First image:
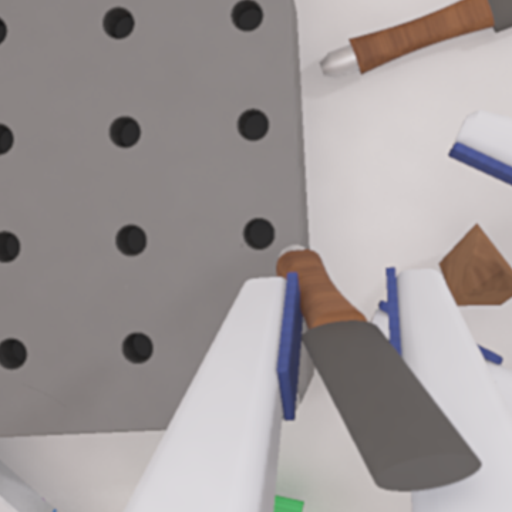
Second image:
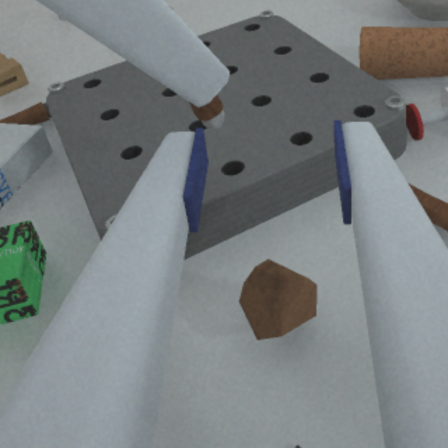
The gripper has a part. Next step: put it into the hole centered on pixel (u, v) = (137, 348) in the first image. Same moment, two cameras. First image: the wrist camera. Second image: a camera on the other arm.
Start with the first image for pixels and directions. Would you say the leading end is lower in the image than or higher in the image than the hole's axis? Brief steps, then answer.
Leading end at x=291, y=256, hole at x=137, y=348
Gap along the axis ≈ 22.6 mm
Pushed straight in, it lands at x=303, y=251
Its miss has a component of 96.8 px up in the image
Scale that way ≈ 4.66 px/mm
Offset = 96.8 / 4.66 = 20.8 mm
Final answer: higher
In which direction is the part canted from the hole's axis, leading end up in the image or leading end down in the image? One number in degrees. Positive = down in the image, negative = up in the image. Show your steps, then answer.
Leading end at x=291, y=256
50 mm back along its center line: x=358, y=362
If it were straight, that would be at x=249, y=273
The difference has a component of 91.2 px down in the image
At about 7.61 px/mm, that's 91.2 / 7.61 = 12.0 mm
Its rear end leans asin(12.0 / 50) = 14° that way, so its leading end points up in the image
Final answer: -14
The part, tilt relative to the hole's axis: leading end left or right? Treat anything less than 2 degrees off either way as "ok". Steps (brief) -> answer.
Leading end at x=291, y=256
50 mm back along its center line: x=358, y=362
If it were straight, that would be at x=249, y=273
The difference has a component of 106.6 px right
At about 7.61 px/mm, that's 106.6 / 7.61 = 14.0 mm
Its rear end leans asin(14.0 / 50) = 16° that way, so its leading end points left
Final answer: left
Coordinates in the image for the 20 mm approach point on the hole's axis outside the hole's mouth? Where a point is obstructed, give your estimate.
x=107, y=363
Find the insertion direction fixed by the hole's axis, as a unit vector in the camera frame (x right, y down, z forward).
[0.03, -0.03, 1.00]
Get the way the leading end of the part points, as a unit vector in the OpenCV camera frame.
[-0.25, -0.27, 0.93]
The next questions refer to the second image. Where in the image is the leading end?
x=217, y=124
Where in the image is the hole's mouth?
x=131, y=152
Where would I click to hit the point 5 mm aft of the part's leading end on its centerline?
x=211, y=113
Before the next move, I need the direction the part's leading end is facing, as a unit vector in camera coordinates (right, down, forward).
[0.23, 0.57, 0.79]
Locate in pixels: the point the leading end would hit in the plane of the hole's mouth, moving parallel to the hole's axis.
x=232, y=190
